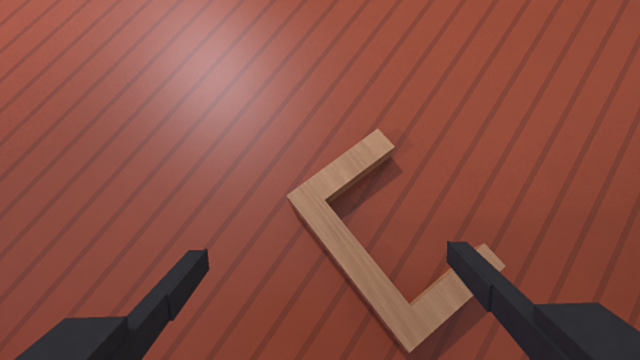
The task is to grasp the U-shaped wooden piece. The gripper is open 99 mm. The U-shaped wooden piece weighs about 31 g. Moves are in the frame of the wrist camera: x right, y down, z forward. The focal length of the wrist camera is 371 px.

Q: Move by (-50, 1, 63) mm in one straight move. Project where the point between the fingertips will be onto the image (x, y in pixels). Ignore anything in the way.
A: (240, 234)

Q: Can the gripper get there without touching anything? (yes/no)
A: no
